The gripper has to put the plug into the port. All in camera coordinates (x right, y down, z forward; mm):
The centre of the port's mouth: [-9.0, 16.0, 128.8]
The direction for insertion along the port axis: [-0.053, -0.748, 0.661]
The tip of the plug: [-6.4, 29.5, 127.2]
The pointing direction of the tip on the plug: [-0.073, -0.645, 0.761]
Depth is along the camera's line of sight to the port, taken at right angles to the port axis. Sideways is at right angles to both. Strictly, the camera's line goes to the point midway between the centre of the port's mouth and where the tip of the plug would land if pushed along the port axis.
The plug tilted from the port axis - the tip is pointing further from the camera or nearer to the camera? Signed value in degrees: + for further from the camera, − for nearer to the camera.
8
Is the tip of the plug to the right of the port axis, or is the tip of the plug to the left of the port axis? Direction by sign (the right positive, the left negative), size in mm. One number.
2.3
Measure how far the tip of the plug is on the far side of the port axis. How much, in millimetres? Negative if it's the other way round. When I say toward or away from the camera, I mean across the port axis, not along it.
7.7
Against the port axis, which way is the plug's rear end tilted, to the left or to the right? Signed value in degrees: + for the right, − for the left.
1
